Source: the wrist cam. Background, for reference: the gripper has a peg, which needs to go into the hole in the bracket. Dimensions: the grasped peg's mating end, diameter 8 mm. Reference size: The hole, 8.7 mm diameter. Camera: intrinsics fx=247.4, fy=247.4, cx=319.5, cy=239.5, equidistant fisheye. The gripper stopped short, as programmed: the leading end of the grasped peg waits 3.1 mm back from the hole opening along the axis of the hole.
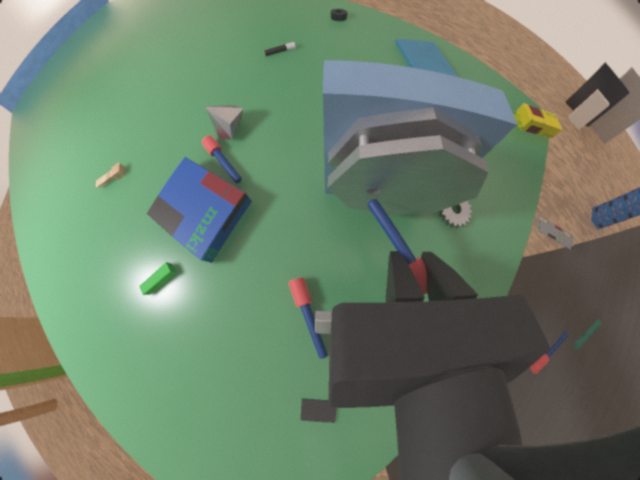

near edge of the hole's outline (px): (373, 188)
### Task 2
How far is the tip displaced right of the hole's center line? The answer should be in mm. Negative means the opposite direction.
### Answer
-1.6
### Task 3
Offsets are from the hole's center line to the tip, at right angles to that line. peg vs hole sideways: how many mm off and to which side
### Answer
1.6 mm, left
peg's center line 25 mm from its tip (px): (391, 231)
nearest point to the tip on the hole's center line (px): (373, 195)
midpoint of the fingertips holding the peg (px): (410, 253)
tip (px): (371, 201)
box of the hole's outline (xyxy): [366, 188, 379, 193]
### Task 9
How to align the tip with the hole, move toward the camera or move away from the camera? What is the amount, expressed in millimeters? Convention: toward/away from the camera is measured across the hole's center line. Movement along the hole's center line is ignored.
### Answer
toward, 9.3 mm
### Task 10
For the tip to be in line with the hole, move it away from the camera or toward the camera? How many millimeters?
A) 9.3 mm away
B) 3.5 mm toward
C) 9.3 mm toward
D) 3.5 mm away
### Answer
C
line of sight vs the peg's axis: 80°
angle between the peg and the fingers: 53°
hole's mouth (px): (373, 191)
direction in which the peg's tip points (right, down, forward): [-0.53, -0.84, 0.15]
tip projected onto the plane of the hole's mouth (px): (370, 196)
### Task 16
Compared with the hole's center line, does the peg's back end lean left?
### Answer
no
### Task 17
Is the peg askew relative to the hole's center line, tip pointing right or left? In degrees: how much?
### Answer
left, 33°
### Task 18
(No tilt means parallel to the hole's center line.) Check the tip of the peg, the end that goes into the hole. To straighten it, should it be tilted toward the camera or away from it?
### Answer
Away from it
